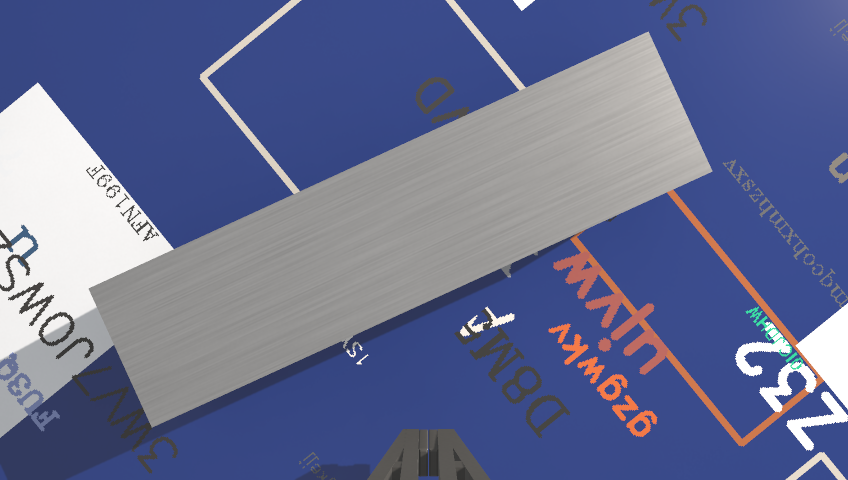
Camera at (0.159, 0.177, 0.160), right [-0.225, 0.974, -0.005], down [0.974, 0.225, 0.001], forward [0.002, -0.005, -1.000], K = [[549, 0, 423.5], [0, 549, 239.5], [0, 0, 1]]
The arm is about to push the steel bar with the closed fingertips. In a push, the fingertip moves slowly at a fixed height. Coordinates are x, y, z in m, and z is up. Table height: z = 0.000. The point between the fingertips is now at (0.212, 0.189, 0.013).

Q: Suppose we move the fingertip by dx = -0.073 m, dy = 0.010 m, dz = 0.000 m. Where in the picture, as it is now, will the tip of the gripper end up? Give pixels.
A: (526, 184)

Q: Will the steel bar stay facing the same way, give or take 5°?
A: No.

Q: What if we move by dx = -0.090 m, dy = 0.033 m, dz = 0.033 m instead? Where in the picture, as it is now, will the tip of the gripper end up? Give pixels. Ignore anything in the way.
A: (685, 110)
